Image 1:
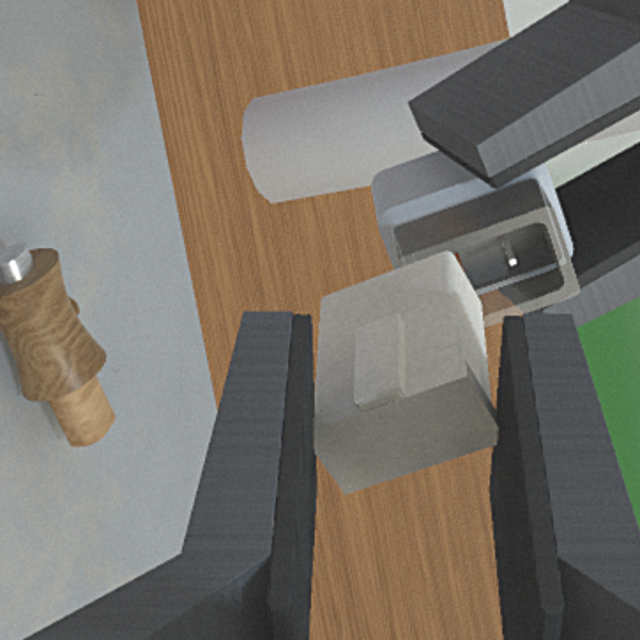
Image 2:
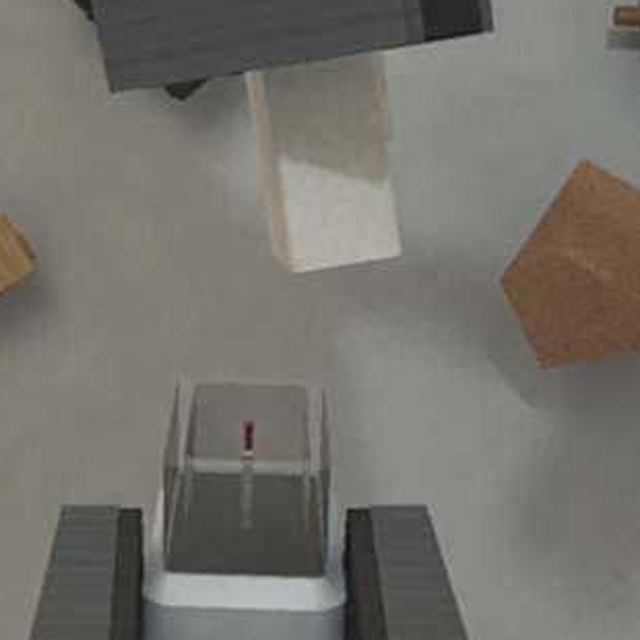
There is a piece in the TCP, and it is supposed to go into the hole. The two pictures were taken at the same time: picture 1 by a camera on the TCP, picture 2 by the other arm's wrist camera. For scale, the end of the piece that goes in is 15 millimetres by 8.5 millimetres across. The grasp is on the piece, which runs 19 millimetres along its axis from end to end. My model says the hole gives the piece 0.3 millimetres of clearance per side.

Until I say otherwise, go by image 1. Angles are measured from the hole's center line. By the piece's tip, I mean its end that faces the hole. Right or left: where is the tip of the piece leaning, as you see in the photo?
right
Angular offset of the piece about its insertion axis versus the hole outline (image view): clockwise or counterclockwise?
counterclockwise
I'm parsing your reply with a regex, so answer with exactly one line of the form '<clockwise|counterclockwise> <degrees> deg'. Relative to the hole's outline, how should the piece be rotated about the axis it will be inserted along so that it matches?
clockwise 7.0 deg
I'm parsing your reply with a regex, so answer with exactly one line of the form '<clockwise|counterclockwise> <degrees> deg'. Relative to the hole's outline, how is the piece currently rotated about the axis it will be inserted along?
counterclockwise 7.0 deg
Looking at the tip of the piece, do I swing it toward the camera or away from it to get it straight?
Away
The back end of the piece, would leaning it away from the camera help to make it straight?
No
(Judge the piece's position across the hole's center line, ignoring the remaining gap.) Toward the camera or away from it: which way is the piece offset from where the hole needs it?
Toward
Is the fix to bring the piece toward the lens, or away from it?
Away from the lens, 6 mm.
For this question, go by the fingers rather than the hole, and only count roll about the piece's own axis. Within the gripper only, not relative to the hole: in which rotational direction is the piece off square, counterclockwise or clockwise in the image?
Counterclockwise
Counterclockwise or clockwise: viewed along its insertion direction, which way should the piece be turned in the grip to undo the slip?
It should be turned clockwise in the grip.
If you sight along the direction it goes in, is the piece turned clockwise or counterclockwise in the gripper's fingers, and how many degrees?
Counterclockwise, 26.3 degrees
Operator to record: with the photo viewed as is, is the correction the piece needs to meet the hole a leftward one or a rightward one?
Rightward
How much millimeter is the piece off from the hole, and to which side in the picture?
10 mm to the left
